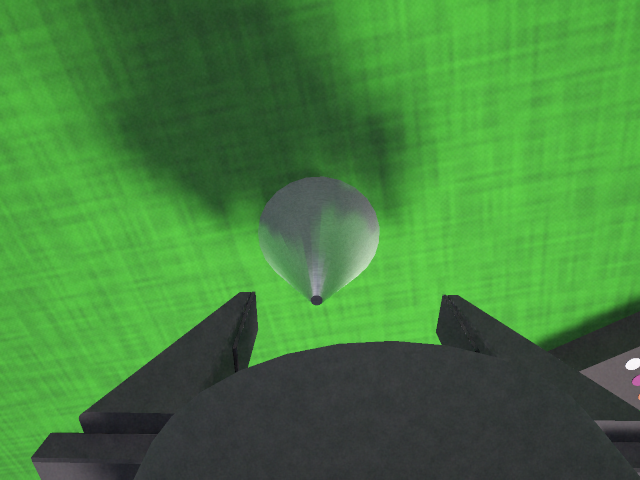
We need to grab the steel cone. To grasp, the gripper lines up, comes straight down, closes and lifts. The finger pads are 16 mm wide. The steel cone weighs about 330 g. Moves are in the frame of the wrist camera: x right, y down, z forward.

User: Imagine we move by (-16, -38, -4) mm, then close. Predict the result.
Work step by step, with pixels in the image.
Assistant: Open fingertips: (208, 204) and (397, 206)
Their height above the table: 29 mm
Way in: clear.
Between the pads: nothing. They close 3 mm to the side of it.
Answer: The fingers miss it, and close on air.
